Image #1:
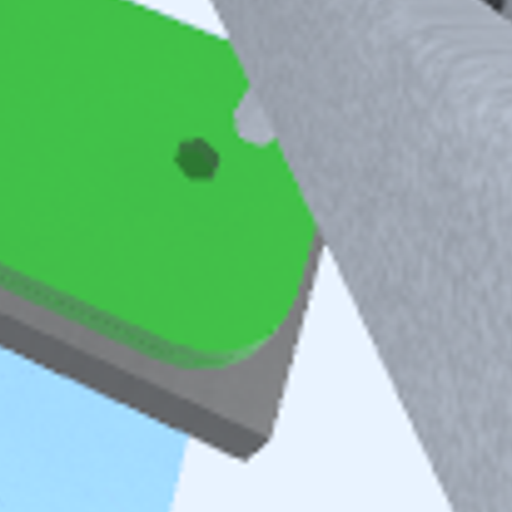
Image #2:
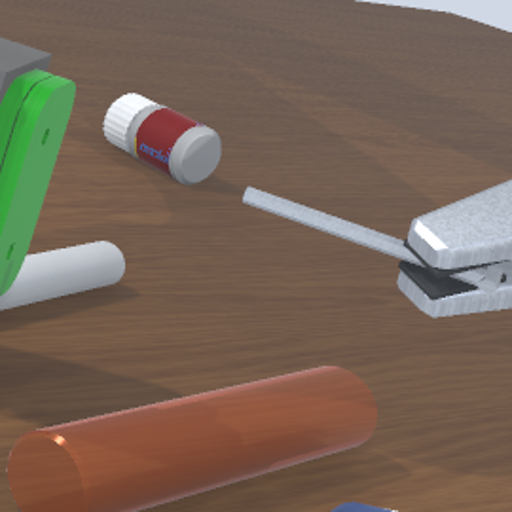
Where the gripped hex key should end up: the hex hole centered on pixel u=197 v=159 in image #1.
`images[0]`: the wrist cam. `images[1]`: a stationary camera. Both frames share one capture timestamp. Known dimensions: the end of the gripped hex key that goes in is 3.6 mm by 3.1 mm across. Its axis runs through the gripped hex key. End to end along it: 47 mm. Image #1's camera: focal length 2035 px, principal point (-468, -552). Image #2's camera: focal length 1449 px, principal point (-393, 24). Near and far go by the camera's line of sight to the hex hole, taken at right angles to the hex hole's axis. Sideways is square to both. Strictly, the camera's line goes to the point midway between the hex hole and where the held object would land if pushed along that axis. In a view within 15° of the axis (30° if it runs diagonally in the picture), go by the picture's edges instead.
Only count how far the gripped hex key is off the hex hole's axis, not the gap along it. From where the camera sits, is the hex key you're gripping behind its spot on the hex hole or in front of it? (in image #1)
In front

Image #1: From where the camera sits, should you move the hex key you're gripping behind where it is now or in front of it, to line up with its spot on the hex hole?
Behind
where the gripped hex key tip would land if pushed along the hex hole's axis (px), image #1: (173, 254)
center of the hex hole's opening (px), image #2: (45, 137)
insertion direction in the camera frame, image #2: [-0.82, -0.31, 0.49]
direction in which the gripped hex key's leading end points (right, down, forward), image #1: [0.09, 0.58, 0.81]
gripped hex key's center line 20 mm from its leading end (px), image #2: (347, 230)
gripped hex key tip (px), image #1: (255, 124)
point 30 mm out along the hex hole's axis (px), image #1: (257, 55)
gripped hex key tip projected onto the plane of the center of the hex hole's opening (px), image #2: (58, 128)
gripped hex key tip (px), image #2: (244, 194)

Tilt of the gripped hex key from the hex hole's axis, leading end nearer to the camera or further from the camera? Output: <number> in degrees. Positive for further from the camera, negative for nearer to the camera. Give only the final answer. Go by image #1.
0

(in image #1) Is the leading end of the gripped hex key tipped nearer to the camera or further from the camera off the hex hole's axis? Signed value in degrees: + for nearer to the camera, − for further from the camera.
0
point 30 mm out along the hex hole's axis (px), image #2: (186, 187)
